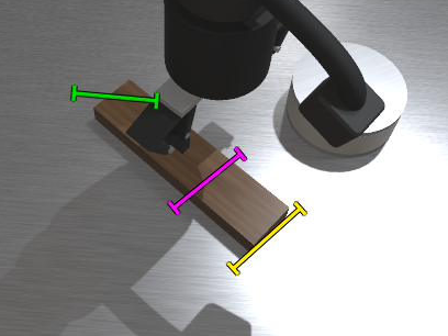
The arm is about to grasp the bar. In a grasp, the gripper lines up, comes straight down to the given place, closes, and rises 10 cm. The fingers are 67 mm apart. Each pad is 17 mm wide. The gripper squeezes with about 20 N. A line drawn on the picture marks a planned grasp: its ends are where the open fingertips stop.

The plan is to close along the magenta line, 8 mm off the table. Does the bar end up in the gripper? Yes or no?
Yes
